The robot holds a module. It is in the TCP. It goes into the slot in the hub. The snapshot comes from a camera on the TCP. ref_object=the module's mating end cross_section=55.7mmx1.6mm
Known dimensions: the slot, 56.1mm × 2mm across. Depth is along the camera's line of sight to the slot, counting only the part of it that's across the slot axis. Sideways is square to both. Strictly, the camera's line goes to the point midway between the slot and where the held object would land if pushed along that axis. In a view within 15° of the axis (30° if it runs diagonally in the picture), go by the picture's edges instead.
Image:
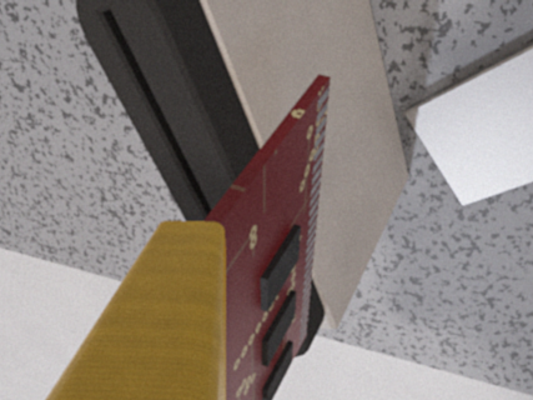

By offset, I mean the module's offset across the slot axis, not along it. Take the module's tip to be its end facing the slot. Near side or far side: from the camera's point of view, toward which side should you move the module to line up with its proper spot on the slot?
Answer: Far side
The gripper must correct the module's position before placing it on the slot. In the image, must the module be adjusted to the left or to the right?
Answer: To the left
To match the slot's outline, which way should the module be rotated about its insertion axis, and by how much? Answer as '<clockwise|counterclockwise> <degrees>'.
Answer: counterclockwise 23
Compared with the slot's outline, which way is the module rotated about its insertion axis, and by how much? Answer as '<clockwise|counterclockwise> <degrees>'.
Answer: clockwise 23
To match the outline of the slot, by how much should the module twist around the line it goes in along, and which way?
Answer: Anticlockwise, 23°.
